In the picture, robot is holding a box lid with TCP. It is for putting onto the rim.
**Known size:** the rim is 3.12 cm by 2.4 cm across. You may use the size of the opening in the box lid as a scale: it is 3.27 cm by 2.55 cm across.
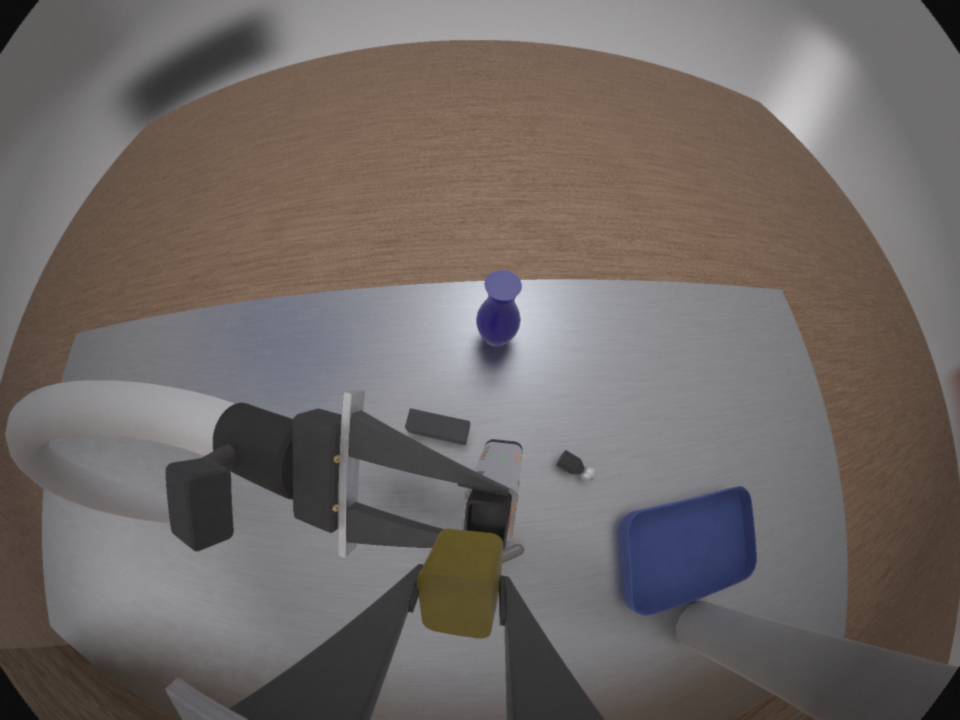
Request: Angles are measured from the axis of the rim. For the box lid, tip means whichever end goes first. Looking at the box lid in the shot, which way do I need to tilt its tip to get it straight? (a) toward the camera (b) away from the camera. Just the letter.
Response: b
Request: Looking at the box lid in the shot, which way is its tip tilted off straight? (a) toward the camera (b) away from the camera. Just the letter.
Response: a
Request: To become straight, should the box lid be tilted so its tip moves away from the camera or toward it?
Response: It should be tilted so its tip moves away from the camera.
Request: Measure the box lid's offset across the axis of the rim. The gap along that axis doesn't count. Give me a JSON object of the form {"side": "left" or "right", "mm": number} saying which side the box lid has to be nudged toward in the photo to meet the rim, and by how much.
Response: {"side": "right", "mm": 2.6}
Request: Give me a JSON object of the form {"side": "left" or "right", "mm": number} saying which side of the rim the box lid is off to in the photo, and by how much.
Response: {"side": "left", "mm": 2.6}
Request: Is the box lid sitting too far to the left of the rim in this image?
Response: Yes
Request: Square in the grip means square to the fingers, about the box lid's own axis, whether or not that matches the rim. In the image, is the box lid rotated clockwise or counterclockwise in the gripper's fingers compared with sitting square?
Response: counterclockwise
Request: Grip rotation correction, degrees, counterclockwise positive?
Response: -7°
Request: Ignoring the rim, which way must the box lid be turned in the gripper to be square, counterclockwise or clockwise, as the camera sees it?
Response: It must be turned clockwise in the gripper.
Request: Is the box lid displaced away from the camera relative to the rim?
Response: No
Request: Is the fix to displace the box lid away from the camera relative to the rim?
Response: Yes
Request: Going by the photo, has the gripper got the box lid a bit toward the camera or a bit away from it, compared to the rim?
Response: A bit toward the camera, 4.1 mm.
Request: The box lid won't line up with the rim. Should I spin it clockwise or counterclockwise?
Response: Spin it 4° clockwise.
